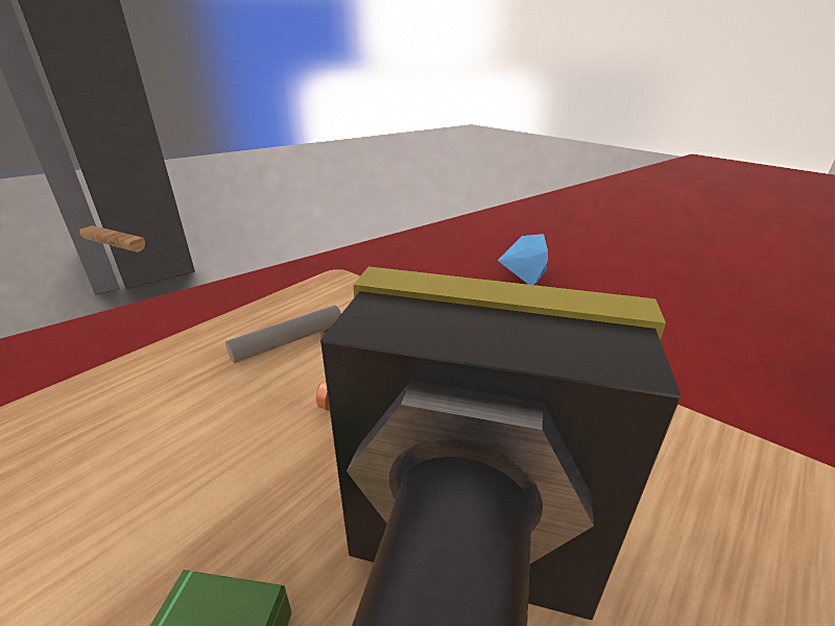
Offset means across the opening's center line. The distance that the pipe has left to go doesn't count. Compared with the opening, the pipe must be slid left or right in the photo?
Left
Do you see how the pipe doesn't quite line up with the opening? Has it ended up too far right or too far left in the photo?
It's ended up too far right.
